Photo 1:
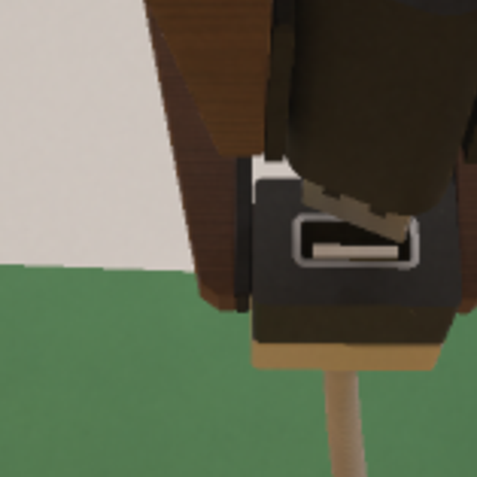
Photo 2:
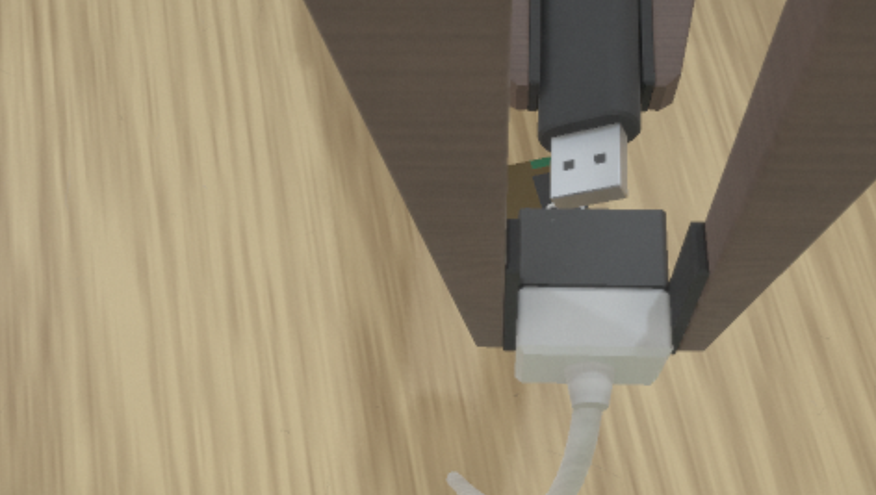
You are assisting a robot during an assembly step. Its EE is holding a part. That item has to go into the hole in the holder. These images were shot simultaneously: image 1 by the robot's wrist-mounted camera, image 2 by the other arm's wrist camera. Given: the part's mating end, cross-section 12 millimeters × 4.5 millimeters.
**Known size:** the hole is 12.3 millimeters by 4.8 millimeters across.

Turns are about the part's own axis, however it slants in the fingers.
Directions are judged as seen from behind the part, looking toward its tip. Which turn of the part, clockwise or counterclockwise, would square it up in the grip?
counterclockwise
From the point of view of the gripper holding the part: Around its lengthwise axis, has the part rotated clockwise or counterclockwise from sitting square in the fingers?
clockwise
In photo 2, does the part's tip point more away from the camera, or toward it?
toward
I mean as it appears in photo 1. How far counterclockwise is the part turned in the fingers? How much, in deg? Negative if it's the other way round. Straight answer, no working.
-23.6
